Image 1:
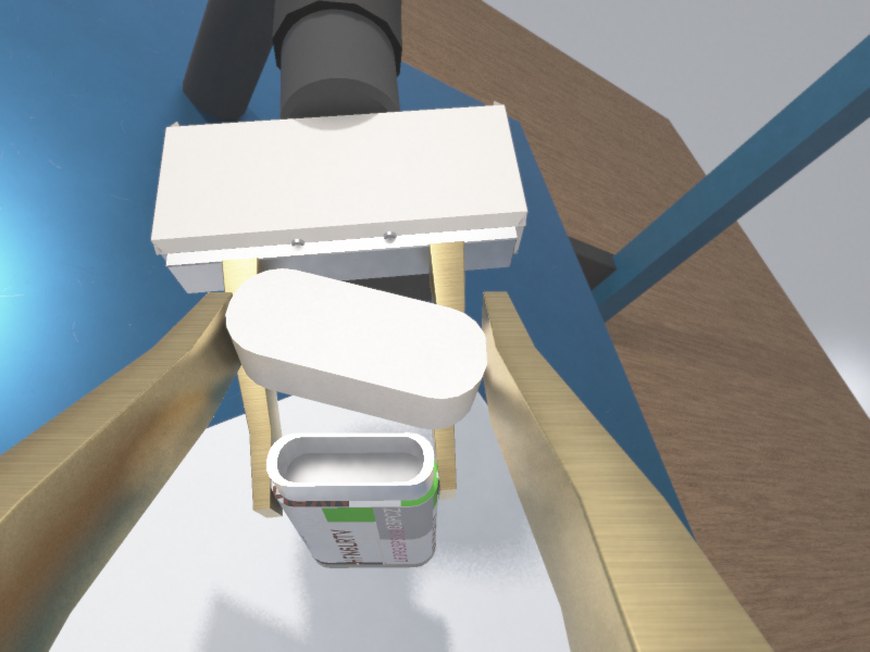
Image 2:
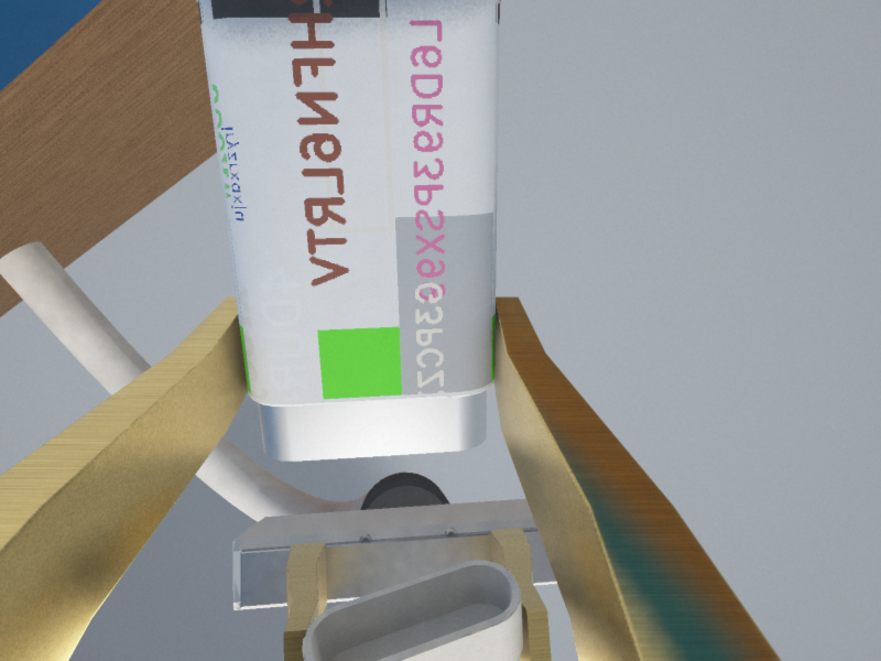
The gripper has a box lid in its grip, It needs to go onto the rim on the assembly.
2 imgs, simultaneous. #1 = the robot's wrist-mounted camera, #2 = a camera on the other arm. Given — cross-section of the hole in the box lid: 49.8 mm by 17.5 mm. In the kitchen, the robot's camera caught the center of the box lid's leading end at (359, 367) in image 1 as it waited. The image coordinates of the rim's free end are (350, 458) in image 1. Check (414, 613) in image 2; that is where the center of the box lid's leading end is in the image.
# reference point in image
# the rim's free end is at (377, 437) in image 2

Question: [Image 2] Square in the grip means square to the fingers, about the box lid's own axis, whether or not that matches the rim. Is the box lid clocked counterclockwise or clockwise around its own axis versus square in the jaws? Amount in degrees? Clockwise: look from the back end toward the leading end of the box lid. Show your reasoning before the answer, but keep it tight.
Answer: Across its leading end, its midline runs from (303, 652) to (515, 578)
Square in the fingers, that would run from (303, 630) to (523, 597)
So it's rolled about 14° clockwise
Final answer: clockwise, 14°
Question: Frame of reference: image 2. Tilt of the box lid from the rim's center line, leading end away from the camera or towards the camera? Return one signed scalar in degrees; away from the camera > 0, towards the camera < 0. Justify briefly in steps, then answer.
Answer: Leading end at (414, 613)
10 mm back along its center line: (418, 643)
If it were straight, that would be at (415, 646)
The difference has a component of 1.8 px away from the camera
At about 3.33 px/mm, that's 1.8 / 3.33 = 0.5 mm
Its back end leans asin(0.5 / 10) = 3° that way, so its leading end points towards the camera
Final answer: -3
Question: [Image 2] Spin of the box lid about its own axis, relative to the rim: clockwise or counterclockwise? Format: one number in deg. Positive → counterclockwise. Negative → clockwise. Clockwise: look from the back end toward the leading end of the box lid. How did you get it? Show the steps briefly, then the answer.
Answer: Across its leading end, its midline runs from (303, 652) to (515, 578)
Matched to the rim, that would run from (303, 630) to (523, 597)
So it's rolled about 14° clockwise
Final answer: -14
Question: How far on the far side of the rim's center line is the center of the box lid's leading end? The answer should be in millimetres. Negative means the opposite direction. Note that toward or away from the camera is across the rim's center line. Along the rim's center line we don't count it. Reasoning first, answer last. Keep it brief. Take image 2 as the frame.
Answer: Image 2: leading end at (414, 613), rim at (377, 437)
Image 1: leading end at (359, 367), rim at (350, 458)
Let g be the gap along the axis, d the offset away from image 2's camera, and s the offset to the right in image 2
s ≈ 6.7 mm
In image 2 it looks 42.4 mm out along the axis: 0.88 g - 0.47 d + 0.01 s = 42.4
In image 1 it looks 18.9 mm out along the axis: 0.4 g - 0.87 d - 0.29 s = 18.9
Solving: g = 46.8 mm, d = -2.4 mm
Final answer: -2.4
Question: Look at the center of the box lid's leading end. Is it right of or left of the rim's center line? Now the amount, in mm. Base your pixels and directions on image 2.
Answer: right, 6.7 mm
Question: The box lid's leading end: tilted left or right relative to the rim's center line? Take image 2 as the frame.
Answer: left
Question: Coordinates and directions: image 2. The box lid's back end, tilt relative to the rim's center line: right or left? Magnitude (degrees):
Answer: right, 5°
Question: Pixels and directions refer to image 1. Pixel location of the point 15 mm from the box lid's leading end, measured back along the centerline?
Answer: (358, 332)
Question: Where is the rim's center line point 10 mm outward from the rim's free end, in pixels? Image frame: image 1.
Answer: (346, 444)
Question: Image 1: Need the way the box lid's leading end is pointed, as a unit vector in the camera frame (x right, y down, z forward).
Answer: [-0.09, 0.53, 0.84]
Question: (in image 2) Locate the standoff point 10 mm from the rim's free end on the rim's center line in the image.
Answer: (379, 477)
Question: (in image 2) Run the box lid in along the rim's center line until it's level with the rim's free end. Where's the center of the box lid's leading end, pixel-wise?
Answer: (408, 441)
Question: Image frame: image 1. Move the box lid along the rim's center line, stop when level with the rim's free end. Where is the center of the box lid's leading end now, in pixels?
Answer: (374, 450)
